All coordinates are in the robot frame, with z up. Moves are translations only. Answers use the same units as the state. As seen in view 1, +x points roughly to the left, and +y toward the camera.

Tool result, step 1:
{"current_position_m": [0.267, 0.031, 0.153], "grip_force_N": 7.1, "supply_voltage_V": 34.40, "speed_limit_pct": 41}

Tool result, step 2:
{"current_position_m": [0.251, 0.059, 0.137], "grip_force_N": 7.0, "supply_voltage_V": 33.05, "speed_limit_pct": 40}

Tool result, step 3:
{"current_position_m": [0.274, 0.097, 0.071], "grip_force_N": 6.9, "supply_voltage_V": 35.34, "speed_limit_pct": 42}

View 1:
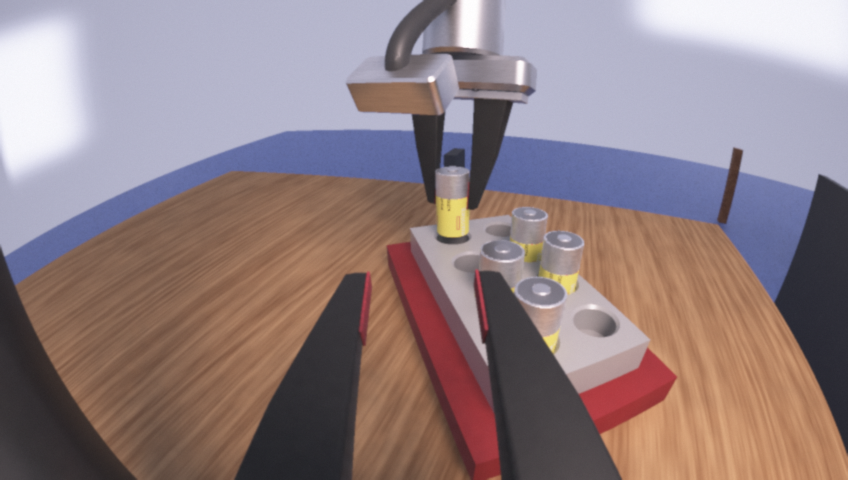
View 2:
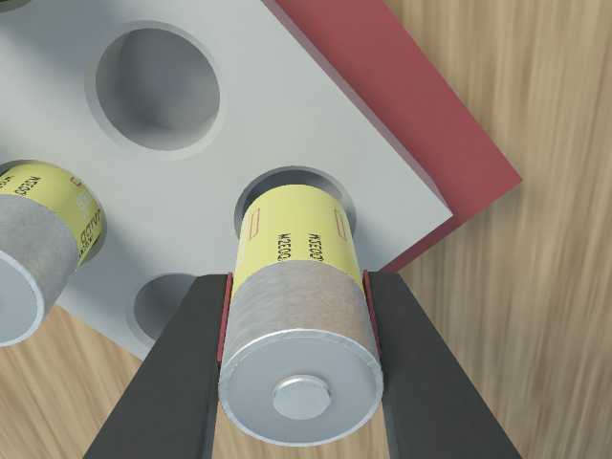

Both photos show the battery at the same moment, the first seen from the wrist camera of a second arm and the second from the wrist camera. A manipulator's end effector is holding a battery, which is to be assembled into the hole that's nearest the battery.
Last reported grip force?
6.9 N
